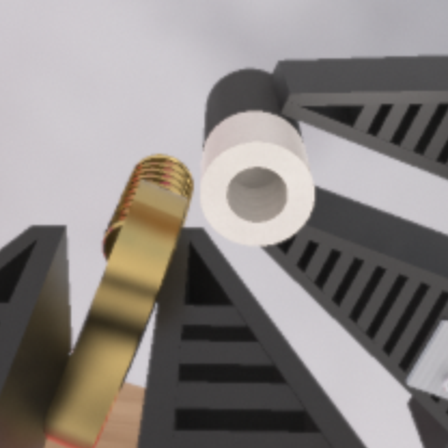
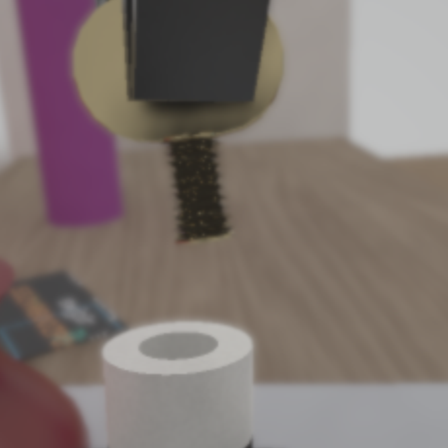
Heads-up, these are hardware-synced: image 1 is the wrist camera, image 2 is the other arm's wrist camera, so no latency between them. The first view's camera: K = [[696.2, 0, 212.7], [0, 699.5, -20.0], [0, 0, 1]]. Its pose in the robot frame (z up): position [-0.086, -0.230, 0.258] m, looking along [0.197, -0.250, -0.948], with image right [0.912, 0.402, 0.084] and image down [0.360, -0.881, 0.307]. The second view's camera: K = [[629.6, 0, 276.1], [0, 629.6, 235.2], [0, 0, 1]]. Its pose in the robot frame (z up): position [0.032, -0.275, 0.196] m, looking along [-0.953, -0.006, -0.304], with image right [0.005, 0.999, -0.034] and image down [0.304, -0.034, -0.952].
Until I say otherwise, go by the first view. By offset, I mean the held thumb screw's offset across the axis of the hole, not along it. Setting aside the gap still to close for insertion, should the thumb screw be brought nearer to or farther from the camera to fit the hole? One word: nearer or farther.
farther

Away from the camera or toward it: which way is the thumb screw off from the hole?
toward

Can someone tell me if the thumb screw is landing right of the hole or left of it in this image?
It's landing left of it.

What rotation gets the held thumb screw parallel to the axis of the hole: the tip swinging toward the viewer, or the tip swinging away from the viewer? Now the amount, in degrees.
5 degrees away

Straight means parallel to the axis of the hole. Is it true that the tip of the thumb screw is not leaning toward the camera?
No

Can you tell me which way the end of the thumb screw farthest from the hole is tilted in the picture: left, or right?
Left

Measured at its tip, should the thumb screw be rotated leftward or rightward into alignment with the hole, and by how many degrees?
Leftward, 7°
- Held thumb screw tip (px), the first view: (162, 181)
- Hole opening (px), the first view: (257, 195)
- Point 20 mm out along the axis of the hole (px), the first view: (263, 270)
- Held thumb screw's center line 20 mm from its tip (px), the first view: (129, 273)
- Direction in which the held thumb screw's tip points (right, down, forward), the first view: [0.14, -0.30, 0.94]
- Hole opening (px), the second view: (178, 344)
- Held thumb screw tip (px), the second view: (204, 239)
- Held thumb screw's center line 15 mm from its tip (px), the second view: (191, 142)
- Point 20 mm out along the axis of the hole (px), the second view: (174, 193)
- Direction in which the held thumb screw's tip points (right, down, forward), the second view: [0.12, 0.99, 0.10]
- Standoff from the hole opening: 10.7 mm
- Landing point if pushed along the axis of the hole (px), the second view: (206, 306)
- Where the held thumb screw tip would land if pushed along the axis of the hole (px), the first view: (168, 148)

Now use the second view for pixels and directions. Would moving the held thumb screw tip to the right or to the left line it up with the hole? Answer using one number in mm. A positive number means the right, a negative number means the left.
-4.1

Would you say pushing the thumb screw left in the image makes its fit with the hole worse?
No
